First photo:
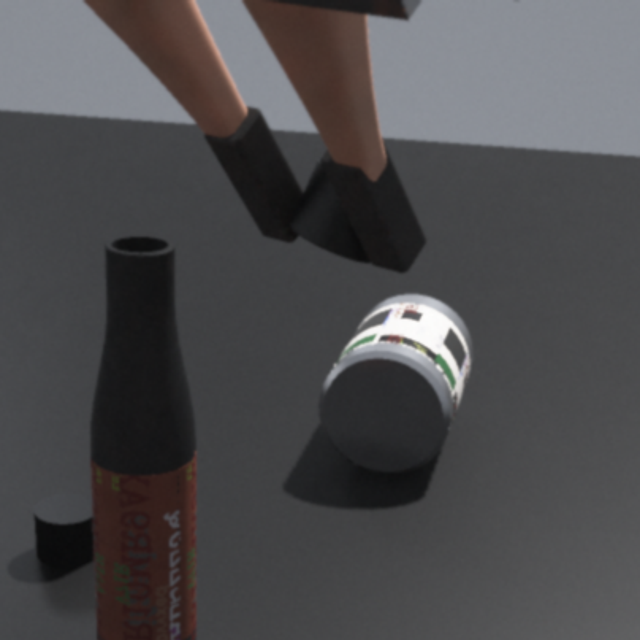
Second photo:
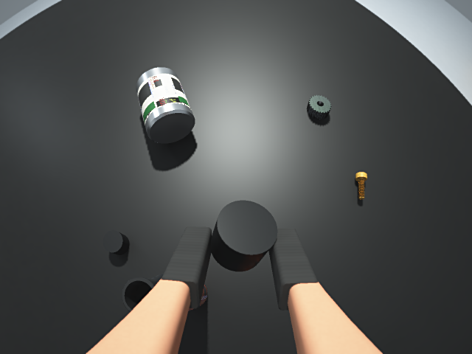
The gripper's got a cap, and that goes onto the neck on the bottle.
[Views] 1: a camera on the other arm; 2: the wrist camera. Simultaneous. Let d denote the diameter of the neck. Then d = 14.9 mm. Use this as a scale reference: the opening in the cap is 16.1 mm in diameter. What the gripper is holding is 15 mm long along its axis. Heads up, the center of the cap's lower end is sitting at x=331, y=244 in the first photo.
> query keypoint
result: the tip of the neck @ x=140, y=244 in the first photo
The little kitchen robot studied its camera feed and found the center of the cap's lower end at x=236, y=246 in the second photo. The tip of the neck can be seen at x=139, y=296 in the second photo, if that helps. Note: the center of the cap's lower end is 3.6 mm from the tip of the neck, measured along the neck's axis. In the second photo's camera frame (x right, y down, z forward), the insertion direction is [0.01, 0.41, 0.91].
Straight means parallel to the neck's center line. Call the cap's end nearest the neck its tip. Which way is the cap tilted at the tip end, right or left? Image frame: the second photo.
Left

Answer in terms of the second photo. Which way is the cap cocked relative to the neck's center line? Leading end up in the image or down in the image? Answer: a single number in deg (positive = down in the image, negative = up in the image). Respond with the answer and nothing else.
+16

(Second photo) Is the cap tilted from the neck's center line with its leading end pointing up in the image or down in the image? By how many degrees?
Down, 16°

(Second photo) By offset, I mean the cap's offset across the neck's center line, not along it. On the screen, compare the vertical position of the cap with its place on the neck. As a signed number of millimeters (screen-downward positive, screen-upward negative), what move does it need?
+19.8 mm

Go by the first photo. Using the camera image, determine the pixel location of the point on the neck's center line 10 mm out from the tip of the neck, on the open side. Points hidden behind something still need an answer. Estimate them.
x=139, y=198

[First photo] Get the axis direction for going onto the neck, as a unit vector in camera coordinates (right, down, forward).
[-0.06, 0.92, 0.39]

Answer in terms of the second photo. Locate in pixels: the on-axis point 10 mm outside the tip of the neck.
x=128, y=296

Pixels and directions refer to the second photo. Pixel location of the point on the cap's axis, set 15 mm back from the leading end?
x=248, y=226

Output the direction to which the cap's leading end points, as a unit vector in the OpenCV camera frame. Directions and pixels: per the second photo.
[-0.23, 0.64, 0.74]

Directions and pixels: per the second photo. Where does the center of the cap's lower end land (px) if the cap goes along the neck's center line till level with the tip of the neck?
x=236, y=248

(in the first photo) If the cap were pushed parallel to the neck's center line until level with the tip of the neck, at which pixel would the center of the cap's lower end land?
x=330, y=260
